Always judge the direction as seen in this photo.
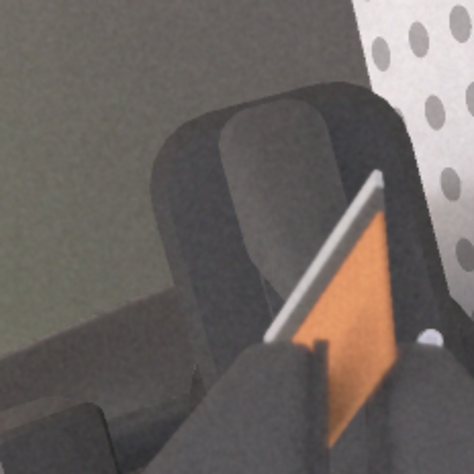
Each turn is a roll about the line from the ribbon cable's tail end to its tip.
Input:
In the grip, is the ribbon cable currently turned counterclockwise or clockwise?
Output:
clockwise
